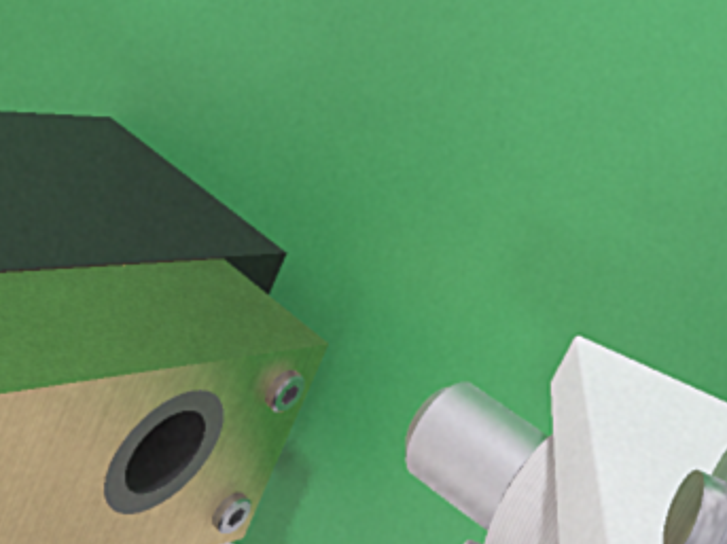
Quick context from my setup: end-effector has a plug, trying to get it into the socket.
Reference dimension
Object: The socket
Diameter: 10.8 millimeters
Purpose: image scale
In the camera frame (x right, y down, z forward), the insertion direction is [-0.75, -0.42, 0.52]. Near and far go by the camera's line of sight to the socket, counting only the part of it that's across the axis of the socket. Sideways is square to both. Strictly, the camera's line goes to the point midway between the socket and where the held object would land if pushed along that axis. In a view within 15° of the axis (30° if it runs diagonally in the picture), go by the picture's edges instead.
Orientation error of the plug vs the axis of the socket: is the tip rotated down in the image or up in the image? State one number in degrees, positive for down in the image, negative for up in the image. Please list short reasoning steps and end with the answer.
Tip at (431, 420)
10 mm back along its center line: (509, 476)
If it were straight, that would be at (506, 481)
The difference has a component of 4.9 px up in the image
At about 10.99 px/mm, that's 4.9 / 10.99 = 0.4 mm
Its rear end leans asin(0.4 / 10) = 2° that way, so its tip points down in the image
Answer: +2
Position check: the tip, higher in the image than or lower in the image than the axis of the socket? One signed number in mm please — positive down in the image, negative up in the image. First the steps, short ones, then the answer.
Tip at (431, 420), socket at (165, 452)
Gap along the axis ≈ 28.5 mm
Pushed straight in, it lands at (245, 271)
Its miss has a component of 188.0 px up in the image
Scale that way ≈ 9.6 px/mm
Offset = 188.0 / 9.6 = 19.6 mm
Answer: -19.6
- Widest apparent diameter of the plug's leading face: 75 px
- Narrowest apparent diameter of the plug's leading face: 32 px
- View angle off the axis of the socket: 57 degrees
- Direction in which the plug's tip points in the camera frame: [-0.77, -0.37, 0.52]
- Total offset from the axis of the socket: 23.0 mm
